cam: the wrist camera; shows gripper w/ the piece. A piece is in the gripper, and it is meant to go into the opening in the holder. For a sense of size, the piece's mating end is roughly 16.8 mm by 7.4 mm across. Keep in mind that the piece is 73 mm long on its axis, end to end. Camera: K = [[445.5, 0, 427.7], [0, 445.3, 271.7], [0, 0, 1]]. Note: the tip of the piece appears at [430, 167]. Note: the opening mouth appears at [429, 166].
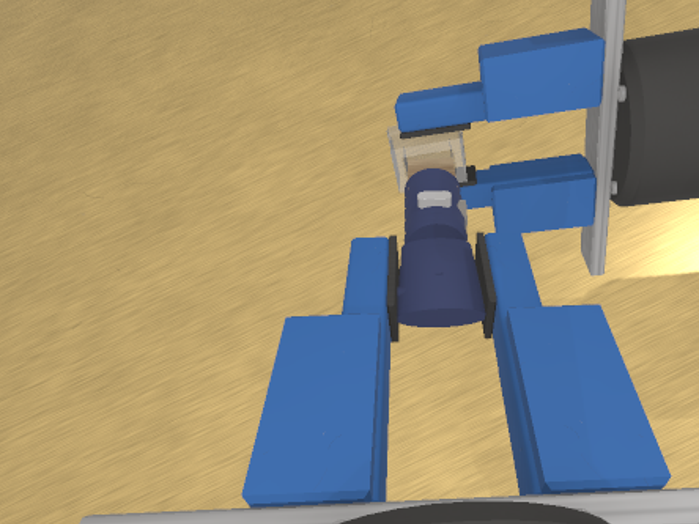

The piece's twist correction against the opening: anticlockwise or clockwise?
The twist correction is anticlockwise.

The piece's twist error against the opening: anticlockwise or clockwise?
The twist error is clockwise.

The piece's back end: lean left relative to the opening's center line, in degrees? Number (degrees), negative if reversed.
1

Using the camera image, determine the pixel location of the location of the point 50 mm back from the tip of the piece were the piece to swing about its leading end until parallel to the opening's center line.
[438, 235]

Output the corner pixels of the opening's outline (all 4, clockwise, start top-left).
[403, 159], [452, 151], [455, 173], [408, 181]

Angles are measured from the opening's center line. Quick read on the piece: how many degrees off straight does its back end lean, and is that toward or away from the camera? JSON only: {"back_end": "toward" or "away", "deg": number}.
{"back_end": "away", "deg": 9}

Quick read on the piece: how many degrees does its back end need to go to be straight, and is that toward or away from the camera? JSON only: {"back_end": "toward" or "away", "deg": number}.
{"back_end": "toward", "deg": 9}

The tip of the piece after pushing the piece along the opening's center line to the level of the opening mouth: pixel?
[430, 166]

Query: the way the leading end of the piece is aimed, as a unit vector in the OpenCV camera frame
[-0.04, -0.70, 0.71]

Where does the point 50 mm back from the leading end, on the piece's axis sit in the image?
[437, 257]

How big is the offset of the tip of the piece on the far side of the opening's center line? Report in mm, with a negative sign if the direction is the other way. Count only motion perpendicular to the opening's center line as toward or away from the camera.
0.0

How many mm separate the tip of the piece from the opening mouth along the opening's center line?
0.8 mm
